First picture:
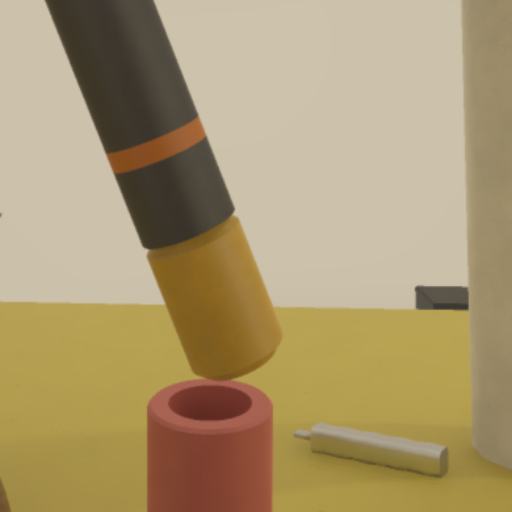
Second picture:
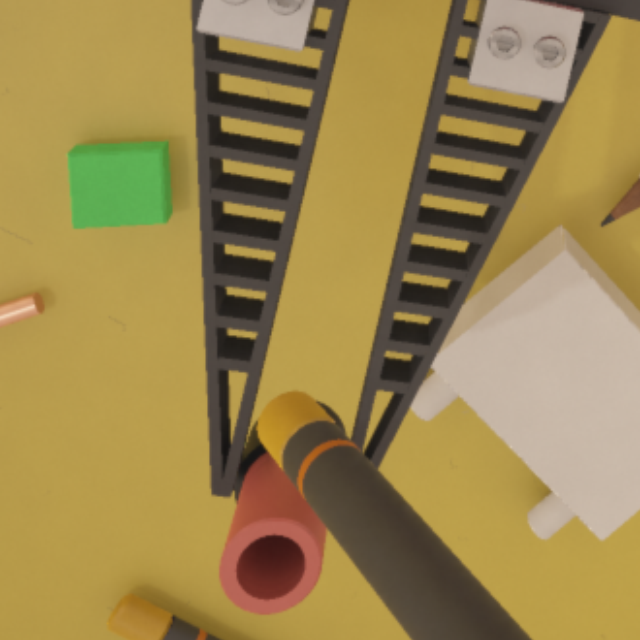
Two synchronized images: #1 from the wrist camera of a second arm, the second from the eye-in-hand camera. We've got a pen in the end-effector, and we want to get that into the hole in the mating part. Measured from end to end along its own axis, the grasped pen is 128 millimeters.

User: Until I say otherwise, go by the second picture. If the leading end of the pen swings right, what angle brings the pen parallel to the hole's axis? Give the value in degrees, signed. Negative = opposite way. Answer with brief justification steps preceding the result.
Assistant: Leading end at [286, 418]
50 mm back along its center line: [418, 576]
If it were straight, that would be at [244, 589]
The difference has a component of 169.4 px right
At about 9.33 px/mm, that's 169.4 / 9.33 = 18.2 mm
Its tail end leans asin(18.2 / 50) = 21° that way, so its leading end points left
=> 21

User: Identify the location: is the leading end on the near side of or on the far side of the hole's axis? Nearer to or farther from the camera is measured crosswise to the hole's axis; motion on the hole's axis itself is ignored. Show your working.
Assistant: The second picture: leading end at [286, 418], hole at [271, 567]
The first picture: leading end at [241, 359], hole at [210, 402]
Let g be the gap along the axis, d the offset away from the second picture's camera, and s the offset to the right in the second picture
s ≈ -2.6 mm
In the second picture it looks -19.3 mm out along the axis: 0.43 g + 0.9 d + 0.01 s = -19.3
In the first picture it looks 3.5 mm out along the axis: 0.92 g + 0.39 d = 3.5
Solving: g = 16.2 mm, d = -29.1 mm
=> near side
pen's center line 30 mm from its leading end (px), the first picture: [116, 44]
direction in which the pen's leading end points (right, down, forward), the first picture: [0.36, 0.93, 0.05]
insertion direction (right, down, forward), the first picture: [0.00, 1.00, 0.02]
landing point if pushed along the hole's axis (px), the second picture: [296, 380]

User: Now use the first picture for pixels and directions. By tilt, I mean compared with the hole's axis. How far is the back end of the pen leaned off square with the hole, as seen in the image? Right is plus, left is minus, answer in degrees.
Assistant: -21°

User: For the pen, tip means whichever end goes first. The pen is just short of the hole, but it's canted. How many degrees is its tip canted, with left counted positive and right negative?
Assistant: -21°

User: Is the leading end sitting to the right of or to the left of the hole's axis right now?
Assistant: right
